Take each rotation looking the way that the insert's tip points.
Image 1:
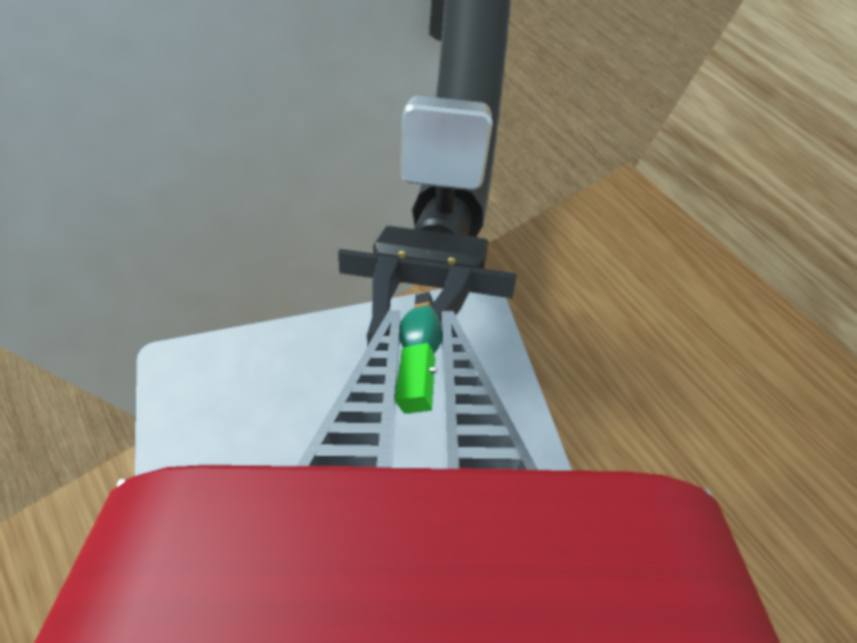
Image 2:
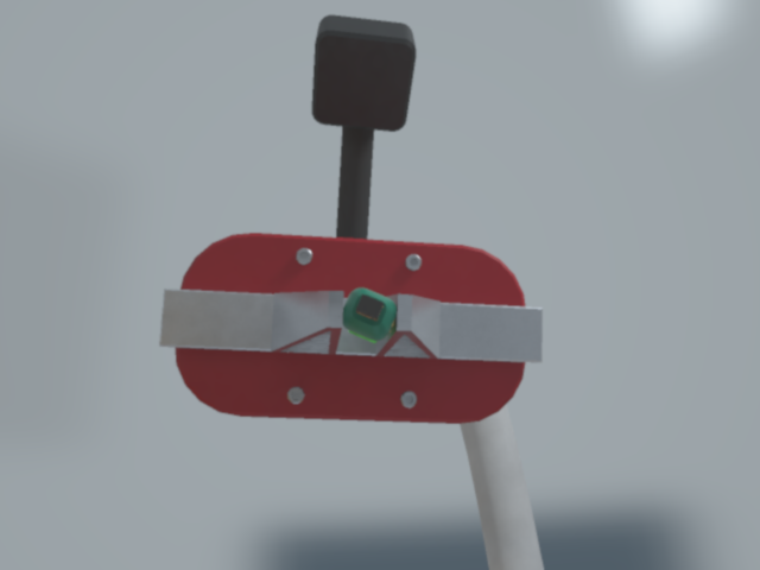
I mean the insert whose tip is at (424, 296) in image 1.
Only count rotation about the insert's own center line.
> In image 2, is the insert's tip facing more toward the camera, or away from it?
toward

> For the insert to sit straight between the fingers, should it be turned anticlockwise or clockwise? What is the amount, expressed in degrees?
clockwise, 21°

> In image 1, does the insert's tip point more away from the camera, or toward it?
away

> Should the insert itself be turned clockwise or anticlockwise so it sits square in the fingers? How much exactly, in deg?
clockwise, 21°
